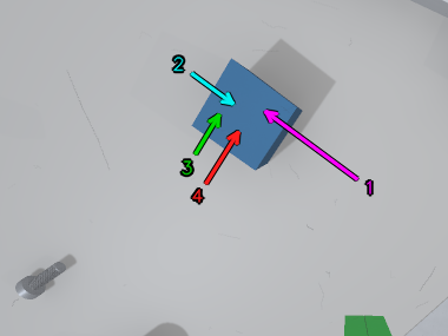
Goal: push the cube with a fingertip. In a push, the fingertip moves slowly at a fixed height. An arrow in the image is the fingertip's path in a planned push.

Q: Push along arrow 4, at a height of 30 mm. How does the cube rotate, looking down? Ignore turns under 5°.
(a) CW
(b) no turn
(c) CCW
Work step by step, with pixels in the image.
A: The push goes from (206, 182) to (237, 132).
In the image, it goes mostly up.
The center of mass is at (251, 117).
The push's line passes through the center of mass.
Pushing up, through the center of mass, slides it with almost no turn.
Answer: b
